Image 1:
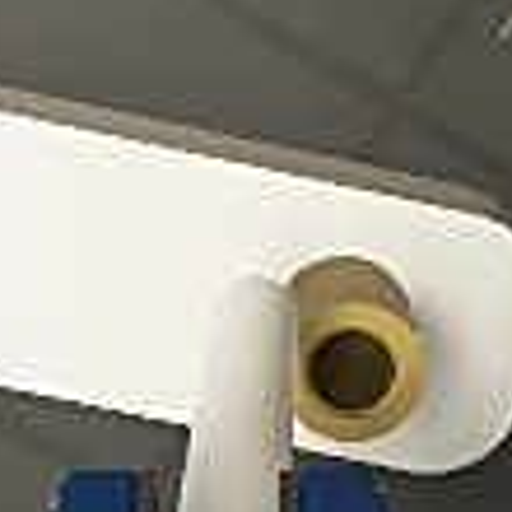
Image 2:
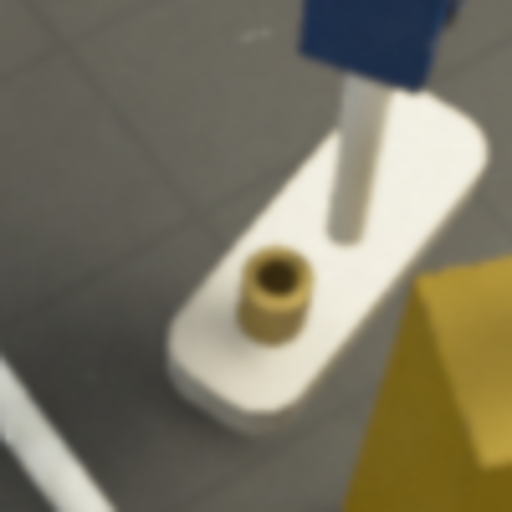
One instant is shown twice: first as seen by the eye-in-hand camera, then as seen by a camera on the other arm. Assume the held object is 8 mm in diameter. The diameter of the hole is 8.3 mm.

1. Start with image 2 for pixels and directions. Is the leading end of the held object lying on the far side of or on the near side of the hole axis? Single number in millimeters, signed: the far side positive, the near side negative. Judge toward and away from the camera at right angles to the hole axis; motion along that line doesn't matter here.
+7
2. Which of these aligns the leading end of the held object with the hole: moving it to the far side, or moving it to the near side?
Near side
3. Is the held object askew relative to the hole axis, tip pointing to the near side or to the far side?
Near side
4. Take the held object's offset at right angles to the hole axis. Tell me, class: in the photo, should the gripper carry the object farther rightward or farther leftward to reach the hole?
It should carry it farther leftward.
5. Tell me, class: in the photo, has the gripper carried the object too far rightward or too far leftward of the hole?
It has carried it too far rightward.
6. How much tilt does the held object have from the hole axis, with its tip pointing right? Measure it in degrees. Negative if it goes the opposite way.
+1
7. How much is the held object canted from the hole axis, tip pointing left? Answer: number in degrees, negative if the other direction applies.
-1
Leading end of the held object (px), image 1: (255, 316)
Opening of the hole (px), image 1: (352, 373)
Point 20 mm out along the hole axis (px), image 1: (366, 454)
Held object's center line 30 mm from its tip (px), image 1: (239, 457)
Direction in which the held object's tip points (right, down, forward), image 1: [0.07, -0.27, 0.96]
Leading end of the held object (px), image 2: (345, 230)
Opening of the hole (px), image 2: (278, 276)
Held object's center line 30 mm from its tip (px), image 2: (363, 125)
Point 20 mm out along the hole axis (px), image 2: (287, 219)
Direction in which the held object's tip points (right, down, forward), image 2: [-0.01, 0.50, 0.87]
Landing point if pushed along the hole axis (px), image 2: (339, 254)
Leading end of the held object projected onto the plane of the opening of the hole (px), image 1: (253, 287)
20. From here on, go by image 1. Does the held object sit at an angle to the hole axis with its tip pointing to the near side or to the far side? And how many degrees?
Near side, 2 deg
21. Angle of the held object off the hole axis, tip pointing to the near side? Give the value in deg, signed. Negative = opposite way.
+2
